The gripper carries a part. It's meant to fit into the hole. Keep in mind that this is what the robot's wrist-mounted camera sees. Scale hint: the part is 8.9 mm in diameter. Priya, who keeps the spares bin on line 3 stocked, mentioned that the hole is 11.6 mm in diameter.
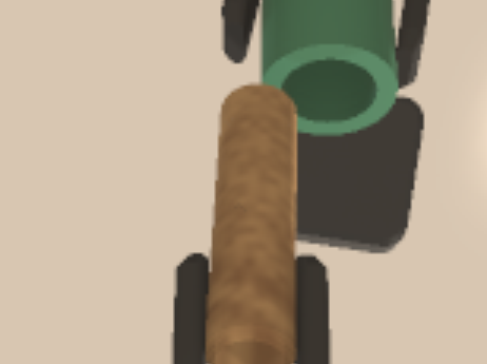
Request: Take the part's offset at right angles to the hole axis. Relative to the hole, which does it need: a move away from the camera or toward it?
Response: away

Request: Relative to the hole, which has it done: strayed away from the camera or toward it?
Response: toward

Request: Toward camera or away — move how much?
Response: 1.0 mm away from the camera.

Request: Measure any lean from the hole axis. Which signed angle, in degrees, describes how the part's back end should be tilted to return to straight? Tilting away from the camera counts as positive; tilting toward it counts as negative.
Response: +11.4°

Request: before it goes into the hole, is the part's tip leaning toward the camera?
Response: no

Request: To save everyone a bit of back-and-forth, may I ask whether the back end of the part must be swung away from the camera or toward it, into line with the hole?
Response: Away

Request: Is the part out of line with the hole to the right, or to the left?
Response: left
